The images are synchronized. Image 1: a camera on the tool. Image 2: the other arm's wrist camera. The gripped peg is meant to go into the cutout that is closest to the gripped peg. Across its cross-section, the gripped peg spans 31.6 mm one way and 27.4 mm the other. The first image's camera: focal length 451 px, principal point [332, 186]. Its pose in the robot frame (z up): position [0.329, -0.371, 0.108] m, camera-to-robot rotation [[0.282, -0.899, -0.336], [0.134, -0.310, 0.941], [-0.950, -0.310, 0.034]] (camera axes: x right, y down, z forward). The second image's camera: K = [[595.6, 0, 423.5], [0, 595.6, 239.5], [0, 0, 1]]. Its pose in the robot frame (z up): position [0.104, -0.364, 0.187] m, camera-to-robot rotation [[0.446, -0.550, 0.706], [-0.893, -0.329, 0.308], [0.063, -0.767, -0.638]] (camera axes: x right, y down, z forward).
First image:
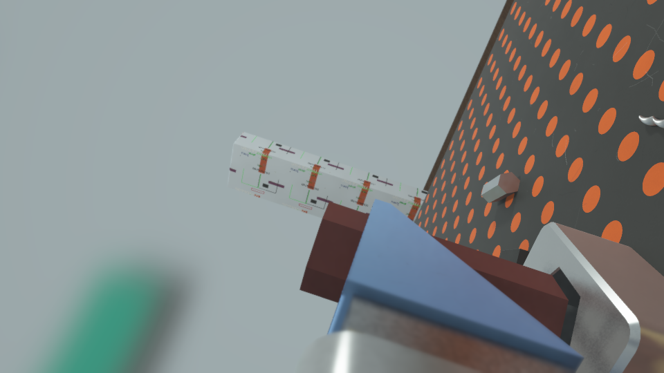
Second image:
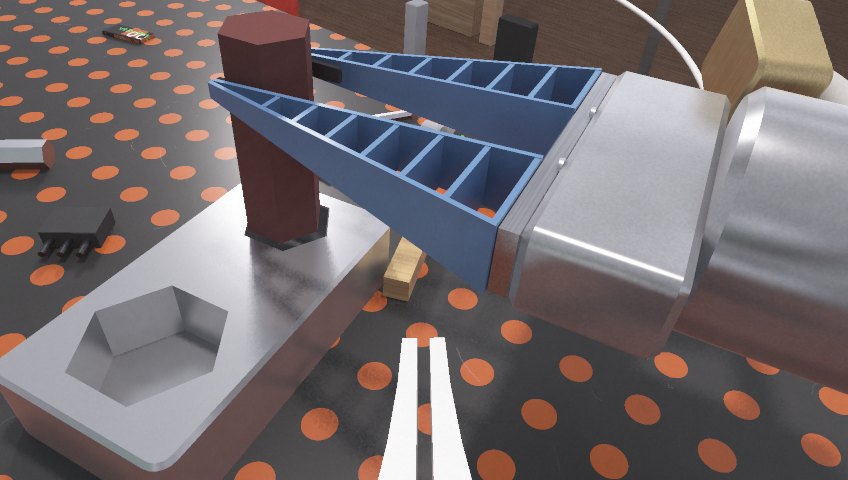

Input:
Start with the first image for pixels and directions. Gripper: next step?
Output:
It's lined up and straight, so guide it straight in.
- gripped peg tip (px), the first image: [541, 320]
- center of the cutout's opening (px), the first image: [546, 321]
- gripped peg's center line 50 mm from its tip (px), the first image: [399, 273]
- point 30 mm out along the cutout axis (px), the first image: [460, 293]
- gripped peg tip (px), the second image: [285, 219]
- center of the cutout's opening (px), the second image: [288, 221]
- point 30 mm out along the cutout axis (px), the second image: [281, 159]
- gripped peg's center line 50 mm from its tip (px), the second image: [273, 109]
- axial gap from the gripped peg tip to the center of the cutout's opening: 1.3 mm
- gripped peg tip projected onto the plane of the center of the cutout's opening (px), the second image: [285, 221]
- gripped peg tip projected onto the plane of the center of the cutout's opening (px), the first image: [544, 321]
